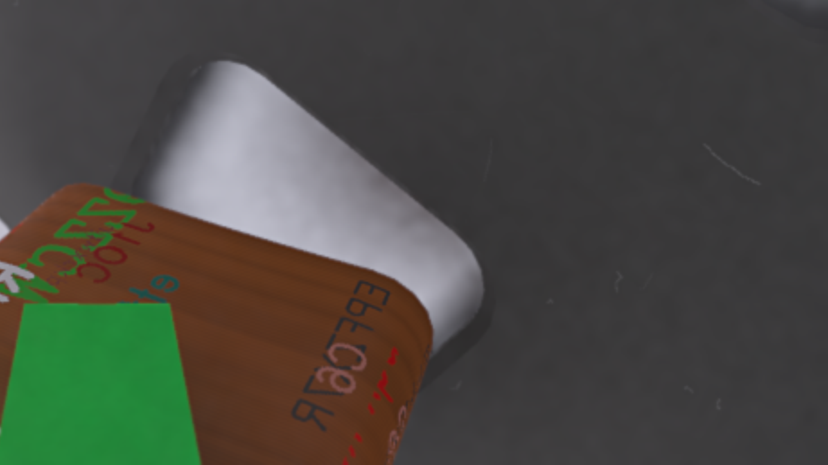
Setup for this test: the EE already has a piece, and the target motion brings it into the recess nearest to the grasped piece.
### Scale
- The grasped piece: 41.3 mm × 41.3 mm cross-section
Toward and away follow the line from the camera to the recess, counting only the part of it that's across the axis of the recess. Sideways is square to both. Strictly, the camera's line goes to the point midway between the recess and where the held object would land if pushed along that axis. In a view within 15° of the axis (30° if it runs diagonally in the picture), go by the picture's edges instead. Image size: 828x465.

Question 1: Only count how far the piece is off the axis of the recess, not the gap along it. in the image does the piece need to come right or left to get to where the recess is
left

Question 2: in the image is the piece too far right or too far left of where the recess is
too far right

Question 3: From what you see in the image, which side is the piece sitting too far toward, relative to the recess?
The right

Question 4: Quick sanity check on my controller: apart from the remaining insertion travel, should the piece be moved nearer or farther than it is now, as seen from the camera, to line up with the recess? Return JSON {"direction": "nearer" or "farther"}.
{"direction": "farther"}

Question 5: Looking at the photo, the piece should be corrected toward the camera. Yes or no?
No

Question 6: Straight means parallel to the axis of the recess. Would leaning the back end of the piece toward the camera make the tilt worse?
Yes

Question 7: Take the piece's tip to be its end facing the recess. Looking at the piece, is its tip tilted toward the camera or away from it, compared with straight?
away

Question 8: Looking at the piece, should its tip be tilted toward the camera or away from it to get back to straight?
toward

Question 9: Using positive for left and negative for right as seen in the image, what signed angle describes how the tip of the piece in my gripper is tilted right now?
9°

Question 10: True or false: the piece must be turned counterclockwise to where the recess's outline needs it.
False

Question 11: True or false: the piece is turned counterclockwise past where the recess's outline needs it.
True
